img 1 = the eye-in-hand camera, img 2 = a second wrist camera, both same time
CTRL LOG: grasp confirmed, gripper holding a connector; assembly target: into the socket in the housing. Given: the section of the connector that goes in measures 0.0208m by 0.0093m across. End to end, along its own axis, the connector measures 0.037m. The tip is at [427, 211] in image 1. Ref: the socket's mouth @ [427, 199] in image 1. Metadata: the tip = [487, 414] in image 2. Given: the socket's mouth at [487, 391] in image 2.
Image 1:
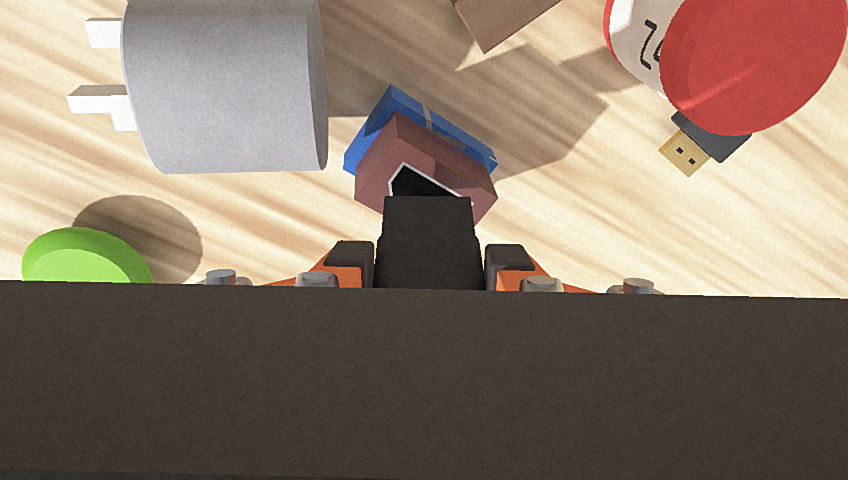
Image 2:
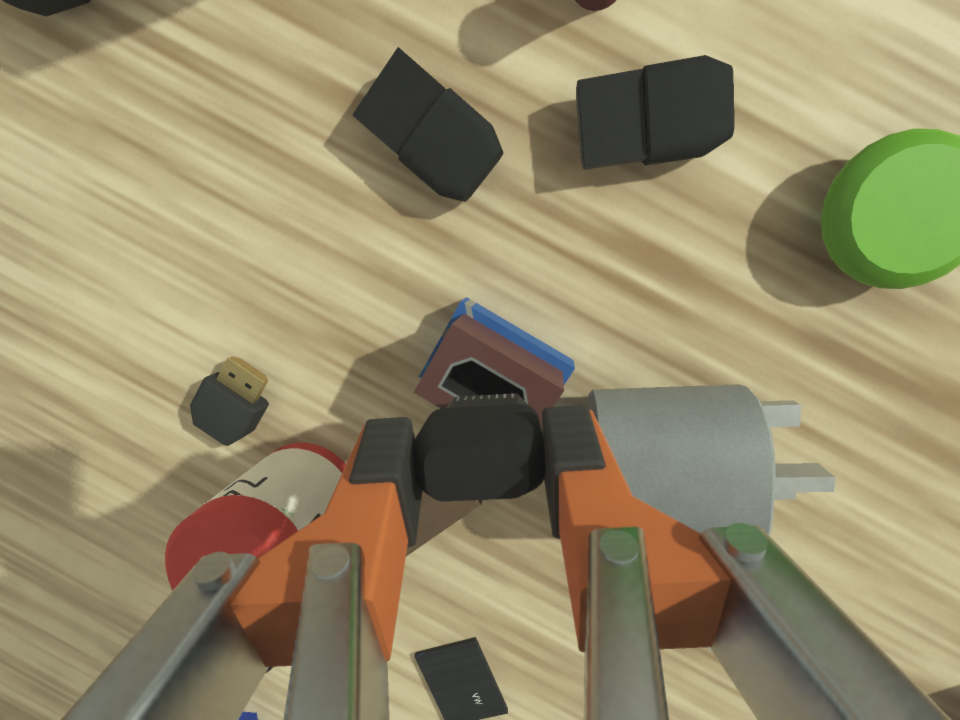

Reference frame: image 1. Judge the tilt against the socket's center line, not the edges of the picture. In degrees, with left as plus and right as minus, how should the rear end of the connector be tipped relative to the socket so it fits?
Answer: -5°
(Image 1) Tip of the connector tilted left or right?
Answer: Right
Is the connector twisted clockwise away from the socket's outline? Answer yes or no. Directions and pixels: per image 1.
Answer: No
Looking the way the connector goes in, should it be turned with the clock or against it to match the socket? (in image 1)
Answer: With it
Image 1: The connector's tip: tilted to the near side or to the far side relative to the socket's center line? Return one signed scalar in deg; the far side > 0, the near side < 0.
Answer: -3
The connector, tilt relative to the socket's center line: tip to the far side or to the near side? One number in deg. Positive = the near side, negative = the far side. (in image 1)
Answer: 3
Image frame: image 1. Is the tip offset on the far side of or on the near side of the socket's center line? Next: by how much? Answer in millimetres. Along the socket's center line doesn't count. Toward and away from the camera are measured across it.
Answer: 3 mm to the near side
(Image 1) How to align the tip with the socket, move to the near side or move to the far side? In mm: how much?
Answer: 3 mm to the far side
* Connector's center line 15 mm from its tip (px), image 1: [428, 248]
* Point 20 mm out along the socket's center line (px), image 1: [434, 240]
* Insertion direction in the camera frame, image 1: [-0.08, -0.55, 0.83]
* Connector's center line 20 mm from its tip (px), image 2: [482, 441]
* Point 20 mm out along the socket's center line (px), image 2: [476, 417]
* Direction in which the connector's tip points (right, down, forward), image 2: [0.06, -0.16, 0.99]
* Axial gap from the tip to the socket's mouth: 11 mm
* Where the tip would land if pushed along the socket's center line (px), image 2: [492, 400]
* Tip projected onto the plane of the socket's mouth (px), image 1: [423, 191]
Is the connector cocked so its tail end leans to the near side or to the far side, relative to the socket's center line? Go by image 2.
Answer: Near side
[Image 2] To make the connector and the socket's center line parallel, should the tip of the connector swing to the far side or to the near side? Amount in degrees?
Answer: 5° to the near side
